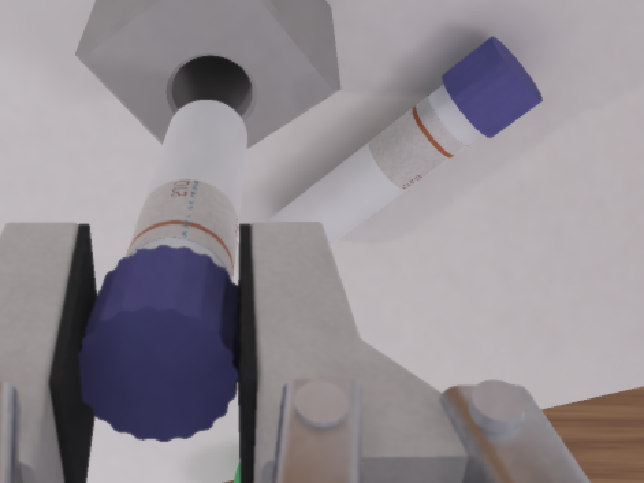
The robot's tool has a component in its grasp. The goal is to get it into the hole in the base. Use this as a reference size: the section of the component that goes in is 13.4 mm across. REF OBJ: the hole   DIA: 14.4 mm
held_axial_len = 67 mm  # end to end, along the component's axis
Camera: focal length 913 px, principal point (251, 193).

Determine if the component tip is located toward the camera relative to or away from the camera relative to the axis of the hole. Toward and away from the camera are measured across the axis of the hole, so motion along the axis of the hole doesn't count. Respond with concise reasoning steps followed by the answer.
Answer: Tip at (207, 135), hole at (211, 94)
Gap along the axis ≈ 10.2 mm
Pushed straight in, it lands at (211, 104)
Its miss has a component of 10.5 px away from the camera
Scale that way ≈ 4.92 px/mm
Offset = 10.5 / 4.92 = 2.1 mm
Answer: away
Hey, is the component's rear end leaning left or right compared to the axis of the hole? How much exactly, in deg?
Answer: 2 degrees left
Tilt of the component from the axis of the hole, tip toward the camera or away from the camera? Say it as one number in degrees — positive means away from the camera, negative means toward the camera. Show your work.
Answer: If it were straight, the component would be seen about 32° from end-on
It's seen about 22° from end-on
Its rear end leans 32 - 22 = 10° toward the camera, so its tip points away from the camera
Answer: 10
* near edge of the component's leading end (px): (211, 101)
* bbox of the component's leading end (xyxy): [172, 101, 243, 168]
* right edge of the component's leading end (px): (243, 140)
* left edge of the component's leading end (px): (172, 130)
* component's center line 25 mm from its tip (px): (194, 199)
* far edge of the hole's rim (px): (208, 128)
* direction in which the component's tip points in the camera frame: [0.04, -0.42, 0.91]
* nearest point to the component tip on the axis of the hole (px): (208, 124)
